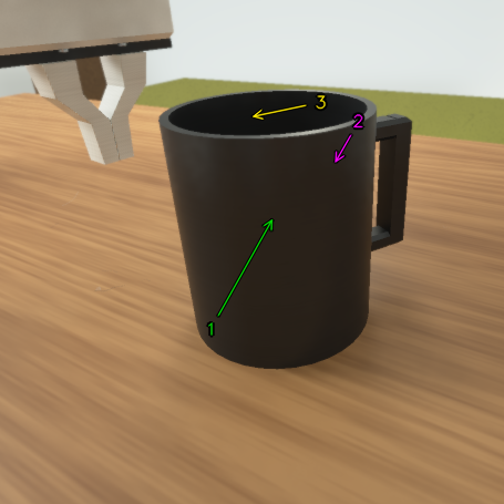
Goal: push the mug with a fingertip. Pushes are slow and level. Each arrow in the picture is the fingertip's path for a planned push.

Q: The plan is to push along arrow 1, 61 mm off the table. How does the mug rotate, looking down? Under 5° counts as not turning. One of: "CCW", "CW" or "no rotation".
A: no rotation
